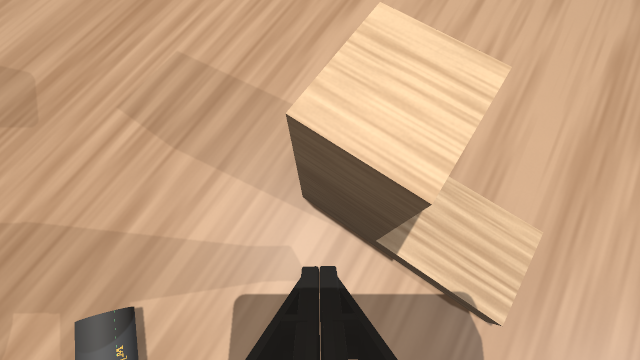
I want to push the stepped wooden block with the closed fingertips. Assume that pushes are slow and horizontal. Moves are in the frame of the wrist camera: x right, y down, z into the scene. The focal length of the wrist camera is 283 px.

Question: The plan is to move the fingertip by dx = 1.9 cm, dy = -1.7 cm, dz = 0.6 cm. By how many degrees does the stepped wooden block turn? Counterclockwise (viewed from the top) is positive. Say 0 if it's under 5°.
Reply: 12
